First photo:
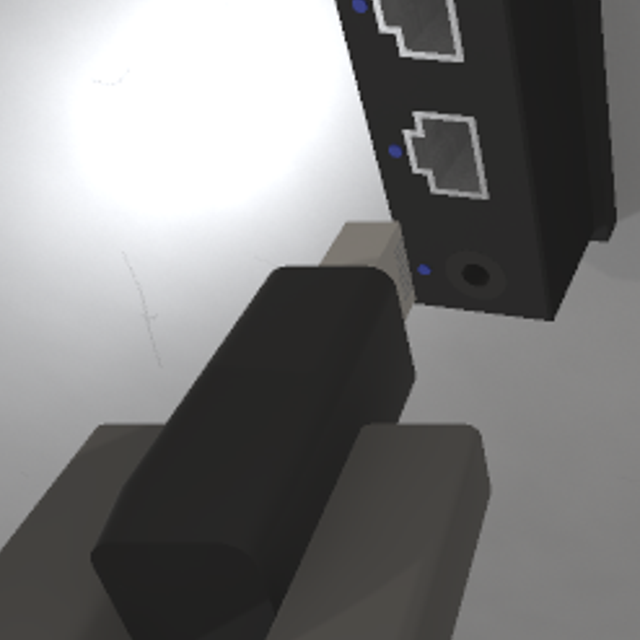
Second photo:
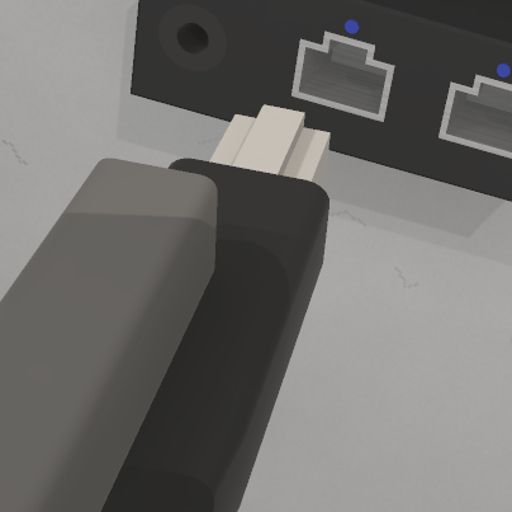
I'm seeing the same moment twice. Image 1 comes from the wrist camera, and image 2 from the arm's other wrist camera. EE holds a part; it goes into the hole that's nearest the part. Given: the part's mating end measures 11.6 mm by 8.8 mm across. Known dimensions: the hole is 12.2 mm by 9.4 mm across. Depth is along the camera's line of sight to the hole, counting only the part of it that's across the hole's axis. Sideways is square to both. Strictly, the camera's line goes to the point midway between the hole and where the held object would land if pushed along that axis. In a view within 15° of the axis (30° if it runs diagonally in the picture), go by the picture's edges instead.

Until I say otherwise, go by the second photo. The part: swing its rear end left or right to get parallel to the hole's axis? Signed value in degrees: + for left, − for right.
4

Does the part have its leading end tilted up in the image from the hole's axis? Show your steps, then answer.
Leading end at (282, 143)
50 mm back along its center line: (134, 464)
If it were straight, that would be at (61, 374)
The difference has a component of 99.2 px down in the image
At about 10.08 px/mm, that's 99.2 / 10.08 = 9.8 mm
Its rear end leans asin(9.8 / 50) = 11° that way, so its leading end points up in the image
Final answer: yes

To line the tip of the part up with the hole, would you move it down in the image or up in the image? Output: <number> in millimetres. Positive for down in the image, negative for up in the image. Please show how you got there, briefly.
Leading end at (282, 143), hole at (342, 81)
Gap along the axis ≈ 24.3 mm
Pushed straight in, it lands at (341, 81)
Its miss has a component of 0.8 px down in the image
Scale that way ≈ 6.52 px/mm
Offset = 0.8 / 6.52 = 0.1 mm
Final answer: -0.1

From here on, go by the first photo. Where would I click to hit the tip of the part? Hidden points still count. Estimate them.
(382, 260)

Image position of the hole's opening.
(452, 156)

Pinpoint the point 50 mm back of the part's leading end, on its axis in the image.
(220, 563)

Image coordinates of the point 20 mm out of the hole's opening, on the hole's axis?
(395, 239)

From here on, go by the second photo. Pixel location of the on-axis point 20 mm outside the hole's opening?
(294, 130)

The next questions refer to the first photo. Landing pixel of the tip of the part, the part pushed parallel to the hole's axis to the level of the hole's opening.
(453, 157)
